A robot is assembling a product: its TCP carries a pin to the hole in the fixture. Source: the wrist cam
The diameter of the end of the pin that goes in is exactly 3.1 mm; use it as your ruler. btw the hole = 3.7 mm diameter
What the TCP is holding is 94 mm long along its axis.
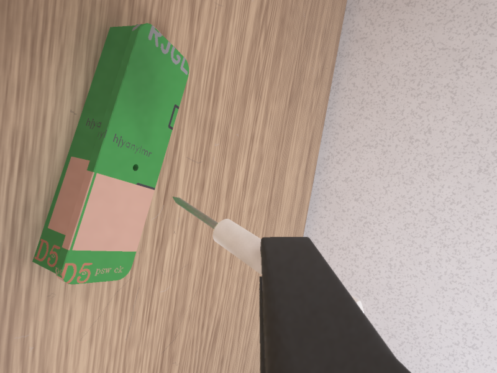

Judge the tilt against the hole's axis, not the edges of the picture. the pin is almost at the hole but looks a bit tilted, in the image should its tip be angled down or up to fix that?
its tip should be angled down.
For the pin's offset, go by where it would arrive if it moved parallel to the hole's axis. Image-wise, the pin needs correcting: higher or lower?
Higher
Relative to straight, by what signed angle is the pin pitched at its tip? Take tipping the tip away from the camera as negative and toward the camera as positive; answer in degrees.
-14°
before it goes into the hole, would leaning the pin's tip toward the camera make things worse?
no
